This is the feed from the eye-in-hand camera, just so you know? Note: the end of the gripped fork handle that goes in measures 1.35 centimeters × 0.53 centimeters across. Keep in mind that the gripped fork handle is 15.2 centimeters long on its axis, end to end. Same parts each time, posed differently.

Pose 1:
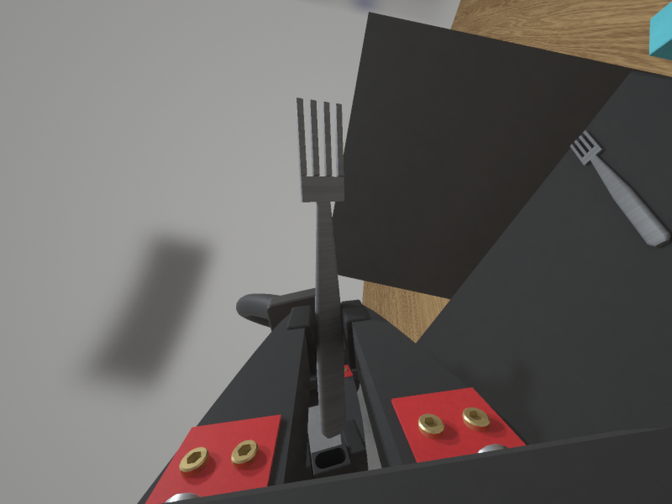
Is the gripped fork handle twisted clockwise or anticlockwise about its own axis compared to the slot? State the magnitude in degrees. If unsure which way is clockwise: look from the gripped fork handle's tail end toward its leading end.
anticlockwise, 11°
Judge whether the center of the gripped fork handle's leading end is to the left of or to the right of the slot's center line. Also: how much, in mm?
right, 3 mm
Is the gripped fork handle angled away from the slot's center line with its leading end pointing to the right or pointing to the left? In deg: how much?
left, 2°
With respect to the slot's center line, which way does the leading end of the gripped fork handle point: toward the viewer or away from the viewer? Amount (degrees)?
toward, 3°
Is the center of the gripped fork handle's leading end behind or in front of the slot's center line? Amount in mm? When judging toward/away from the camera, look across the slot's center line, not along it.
0 mm
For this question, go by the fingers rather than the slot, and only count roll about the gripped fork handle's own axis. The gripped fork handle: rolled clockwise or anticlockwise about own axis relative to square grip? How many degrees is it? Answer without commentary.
anticlockwise, 20°
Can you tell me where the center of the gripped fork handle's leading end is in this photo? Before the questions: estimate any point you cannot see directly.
(333, 433)
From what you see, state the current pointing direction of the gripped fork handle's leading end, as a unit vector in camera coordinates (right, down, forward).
[0.04, 0.98, 0.19]

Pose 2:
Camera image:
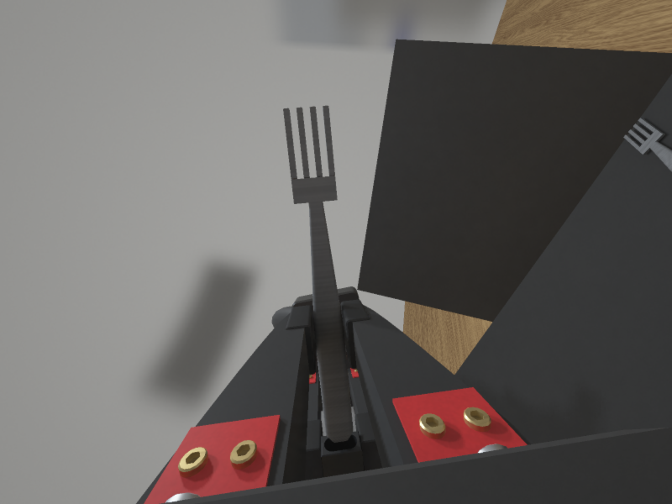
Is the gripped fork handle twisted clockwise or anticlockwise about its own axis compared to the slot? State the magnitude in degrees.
0°
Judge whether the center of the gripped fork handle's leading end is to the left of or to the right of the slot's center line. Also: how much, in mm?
0 mm
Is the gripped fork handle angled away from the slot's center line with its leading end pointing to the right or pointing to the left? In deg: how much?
0°
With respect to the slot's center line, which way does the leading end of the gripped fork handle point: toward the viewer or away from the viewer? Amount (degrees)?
0°
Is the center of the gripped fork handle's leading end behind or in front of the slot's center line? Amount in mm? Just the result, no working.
0 mm
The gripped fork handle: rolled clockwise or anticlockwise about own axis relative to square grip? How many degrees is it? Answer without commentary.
0°
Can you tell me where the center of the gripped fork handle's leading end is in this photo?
(340, 438)
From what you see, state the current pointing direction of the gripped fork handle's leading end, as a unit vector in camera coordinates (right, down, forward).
[0.09, 0.99, 0.13]
